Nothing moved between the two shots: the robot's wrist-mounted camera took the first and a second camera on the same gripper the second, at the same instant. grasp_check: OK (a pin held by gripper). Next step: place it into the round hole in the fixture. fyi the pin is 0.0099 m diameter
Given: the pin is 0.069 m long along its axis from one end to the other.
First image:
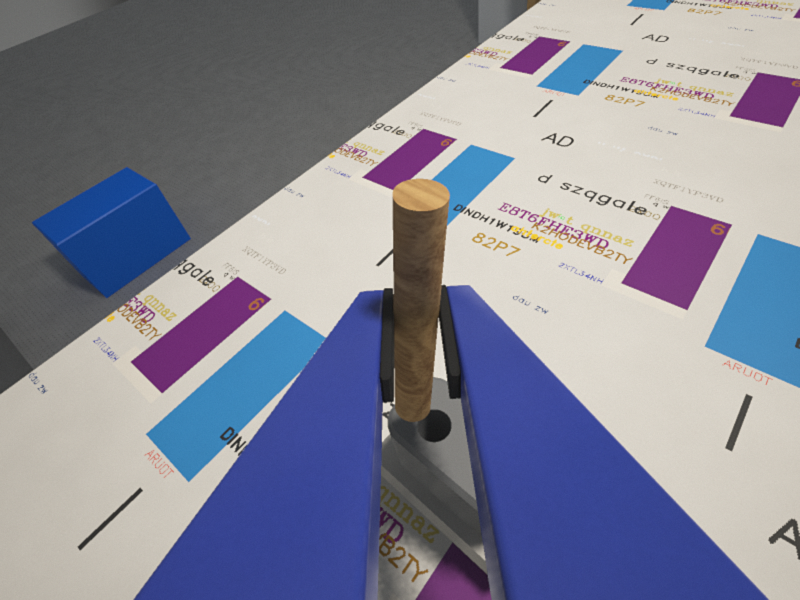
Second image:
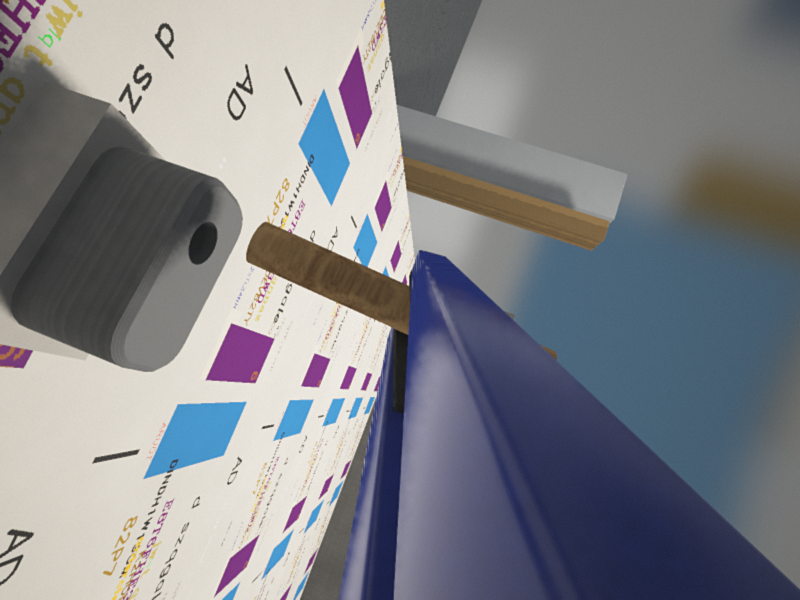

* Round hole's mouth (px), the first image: x=434, y=425
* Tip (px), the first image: x=412, y=405
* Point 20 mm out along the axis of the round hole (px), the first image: x=428, y=392
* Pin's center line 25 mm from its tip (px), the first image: x=414, y=350
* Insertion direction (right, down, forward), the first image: [0.12, 0.65, 0.75]
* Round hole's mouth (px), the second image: x=203, y=243
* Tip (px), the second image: x=257, y=242
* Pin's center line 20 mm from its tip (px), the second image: x=341, y=279
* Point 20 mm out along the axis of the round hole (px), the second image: x=282, y=272
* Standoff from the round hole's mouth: 13.3 mm
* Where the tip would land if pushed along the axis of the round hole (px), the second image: x=204, y=223
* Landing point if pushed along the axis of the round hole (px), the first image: x=417, y=426
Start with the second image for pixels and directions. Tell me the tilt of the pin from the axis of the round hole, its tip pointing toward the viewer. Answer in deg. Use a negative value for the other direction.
7
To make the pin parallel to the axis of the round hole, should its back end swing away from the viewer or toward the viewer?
Toward
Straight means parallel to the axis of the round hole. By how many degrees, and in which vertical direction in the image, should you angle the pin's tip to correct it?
4° down
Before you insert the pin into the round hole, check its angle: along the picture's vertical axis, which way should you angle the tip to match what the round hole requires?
Down
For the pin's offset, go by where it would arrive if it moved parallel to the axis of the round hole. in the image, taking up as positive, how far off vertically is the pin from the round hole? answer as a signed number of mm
+4.3 mm
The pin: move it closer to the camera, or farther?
Farther
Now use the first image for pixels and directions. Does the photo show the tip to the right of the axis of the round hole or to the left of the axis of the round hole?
Left
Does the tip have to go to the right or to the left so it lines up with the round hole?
Right
